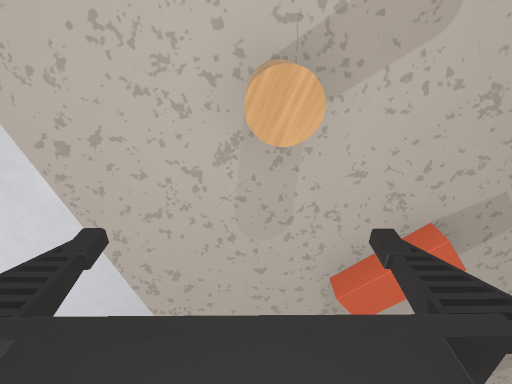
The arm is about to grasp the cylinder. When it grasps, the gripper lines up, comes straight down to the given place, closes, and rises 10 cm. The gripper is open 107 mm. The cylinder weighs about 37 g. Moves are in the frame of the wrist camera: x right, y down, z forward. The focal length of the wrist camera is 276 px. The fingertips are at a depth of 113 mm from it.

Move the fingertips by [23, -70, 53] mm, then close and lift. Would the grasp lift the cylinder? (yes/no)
yes
